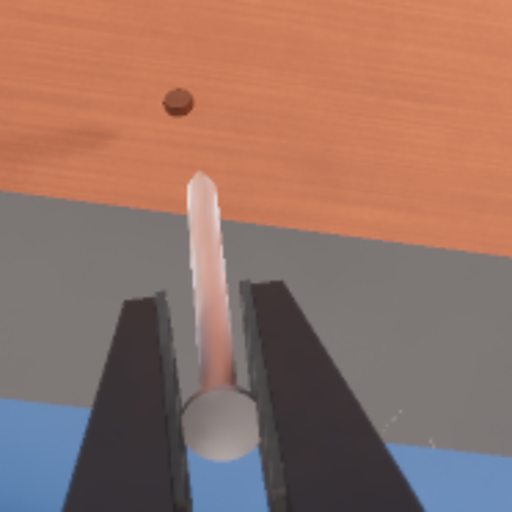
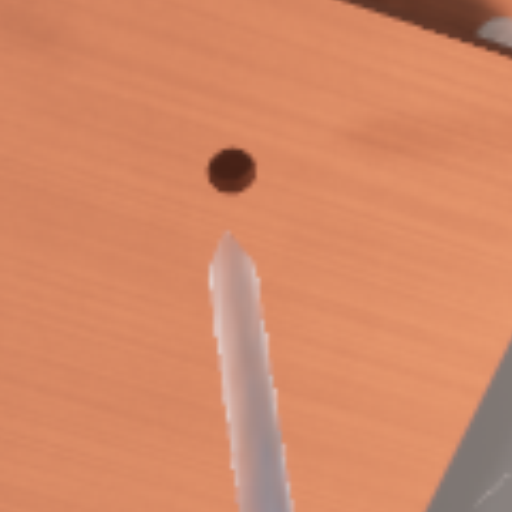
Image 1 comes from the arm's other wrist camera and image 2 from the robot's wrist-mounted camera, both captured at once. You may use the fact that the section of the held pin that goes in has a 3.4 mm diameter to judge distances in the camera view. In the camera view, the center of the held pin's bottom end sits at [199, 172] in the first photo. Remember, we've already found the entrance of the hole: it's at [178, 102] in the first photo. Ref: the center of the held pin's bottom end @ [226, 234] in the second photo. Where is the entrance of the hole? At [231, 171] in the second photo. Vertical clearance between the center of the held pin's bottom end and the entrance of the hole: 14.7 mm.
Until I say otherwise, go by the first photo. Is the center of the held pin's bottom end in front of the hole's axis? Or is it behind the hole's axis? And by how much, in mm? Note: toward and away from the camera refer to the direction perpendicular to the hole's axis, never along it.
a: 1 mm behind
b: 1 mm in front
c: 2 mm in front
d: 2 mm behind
d
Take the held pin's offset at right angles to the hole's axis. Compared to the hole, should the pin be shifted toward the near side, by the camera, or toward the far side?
Toward the near side, 2 mm.
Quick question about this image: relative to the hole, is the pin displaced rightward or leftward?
It's displaced rightward.
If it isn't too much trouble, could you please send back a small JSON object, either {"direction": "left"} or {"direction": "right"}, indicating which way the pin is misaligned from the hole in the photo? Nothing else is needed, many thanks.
{"direction": "right"}
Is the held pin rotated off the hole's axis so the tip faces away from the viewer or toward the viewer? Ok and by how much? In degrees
away, 5°
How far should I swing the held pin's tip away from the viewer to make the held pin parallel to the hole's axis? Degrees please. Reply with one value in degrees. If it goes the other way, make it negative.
-5
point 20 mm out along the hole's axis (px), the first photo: [189, 182]
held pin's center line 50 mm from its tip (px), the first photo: [219, 395]
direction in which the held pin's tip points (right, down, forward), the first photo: [0.02, -0.54, 0.84]
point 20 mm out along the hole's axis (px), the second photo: [248, 290]
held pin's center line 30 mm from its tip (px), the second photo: [261, 481]
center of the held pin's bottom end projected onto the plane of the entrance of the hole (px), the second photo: [215, 149]
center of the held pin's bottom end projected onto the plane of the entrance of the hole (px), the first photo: [191, 114]
